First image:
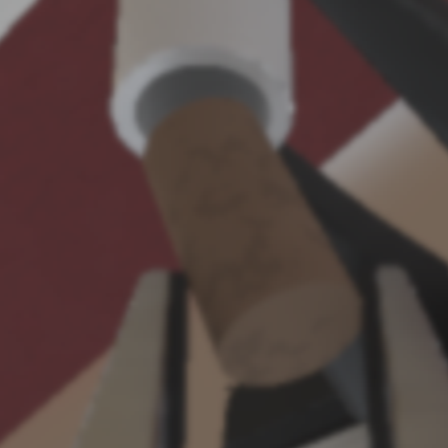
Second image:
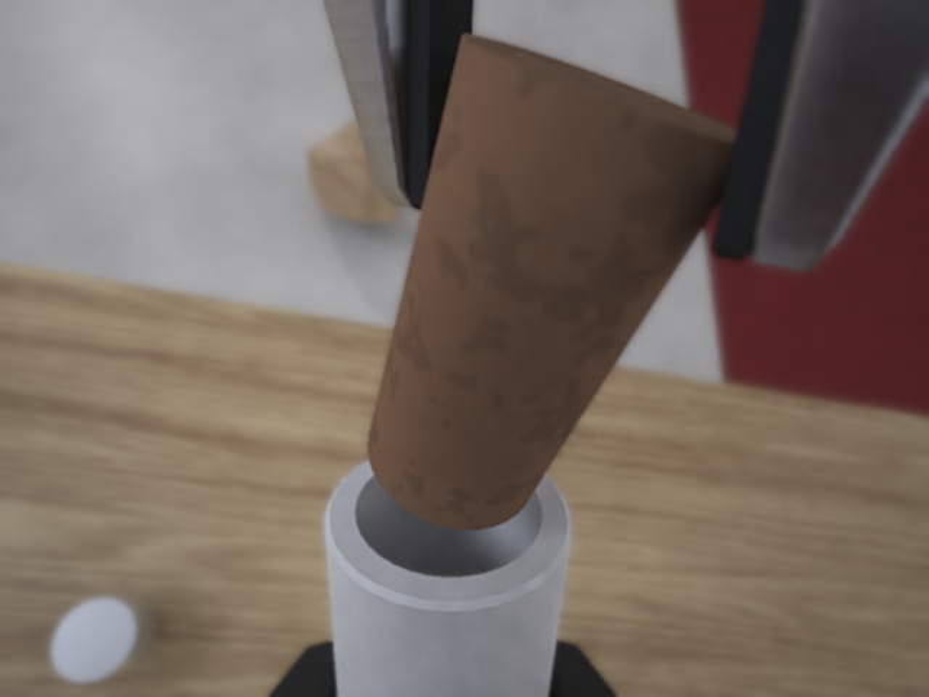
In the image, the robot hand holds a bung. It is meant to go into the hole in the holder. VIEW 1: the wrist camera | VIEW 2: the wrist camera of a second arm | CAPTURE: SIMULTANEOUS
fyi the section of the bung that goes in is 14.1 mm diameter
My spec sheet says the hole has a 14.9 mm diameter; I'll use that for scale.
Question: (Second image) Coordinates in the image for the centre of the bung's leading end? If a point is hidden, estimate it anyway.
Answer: (452, 454)
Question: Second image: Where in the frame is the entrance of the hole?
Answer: (449, 503)
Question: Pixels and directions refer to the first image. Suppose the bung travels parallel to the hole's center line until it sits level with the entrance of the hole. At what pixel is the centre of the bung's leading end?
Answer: (202, 114)
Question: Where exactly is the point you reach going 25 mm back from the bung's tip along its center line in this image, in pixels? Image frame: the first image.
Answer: (284, 320)
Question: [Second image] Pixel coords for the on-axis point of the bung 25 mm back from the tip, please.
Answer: (590, 127)
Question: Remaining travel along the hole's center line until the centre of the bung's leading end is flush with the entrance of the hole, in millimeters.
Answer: 4.6 mm
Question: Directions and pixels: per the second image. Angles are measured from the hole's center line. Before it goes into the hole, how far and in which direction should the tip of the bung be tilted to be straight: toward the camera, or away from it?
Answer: 12° toward the camera
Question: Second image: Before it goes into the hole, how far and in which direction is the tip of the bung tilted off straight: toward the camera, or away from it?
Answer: 12° away from the camera
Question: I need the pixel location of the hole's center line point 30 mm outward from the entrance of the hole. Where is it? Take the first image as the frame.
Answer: (198, 338)
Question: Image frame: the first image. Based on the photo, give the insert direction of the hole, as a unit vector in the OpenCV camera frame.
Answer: [-0.02, -0.80, 0.59]
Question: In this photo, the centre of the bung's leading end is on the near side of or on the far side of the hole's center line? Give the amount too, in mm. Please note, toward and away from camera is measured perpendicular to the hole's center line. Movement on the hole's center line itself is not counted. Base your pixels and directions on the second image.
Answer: far side, 0.1 mm
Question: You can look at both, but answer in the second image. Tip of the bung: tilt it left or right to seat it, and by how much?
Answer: Right by 15°
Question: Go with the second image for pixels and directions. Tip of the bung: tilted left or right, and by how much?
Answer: Left by 15°
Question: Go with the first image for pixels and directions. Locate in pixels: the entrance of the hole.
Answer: (202, 115)
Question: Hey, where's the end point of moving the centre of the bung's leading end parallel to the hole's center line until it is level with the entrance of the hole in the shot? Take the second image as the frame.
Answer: (450, 503)
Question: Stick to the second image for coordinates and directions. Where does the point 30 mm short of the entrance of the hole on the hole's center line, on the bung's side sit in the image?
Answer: (463, 90)
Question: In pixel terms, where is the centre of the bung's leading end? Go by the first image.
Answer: (202, 145)
